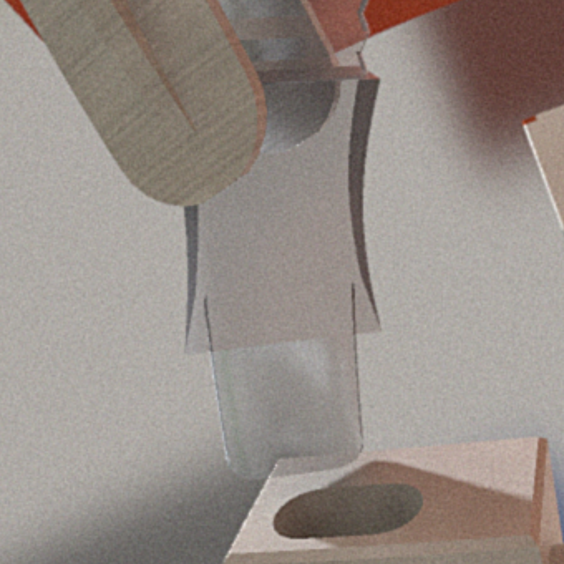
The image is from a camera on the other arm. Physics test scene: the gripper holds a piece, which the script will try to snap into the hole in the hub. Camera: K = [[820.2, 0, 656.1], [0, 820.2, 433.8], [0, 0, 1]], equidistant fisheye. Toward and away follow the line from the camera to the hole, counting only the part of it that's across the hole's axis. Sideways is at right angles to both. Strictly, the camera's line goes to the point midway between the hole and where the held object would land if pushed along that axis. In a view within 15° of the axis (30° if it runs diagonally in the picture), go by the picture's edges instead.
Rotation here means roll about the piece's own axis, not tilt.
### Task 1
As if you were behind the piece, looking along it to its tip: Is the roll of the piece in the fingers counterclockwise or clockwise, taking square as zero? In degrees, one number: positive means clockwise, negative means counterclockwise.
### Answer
-22
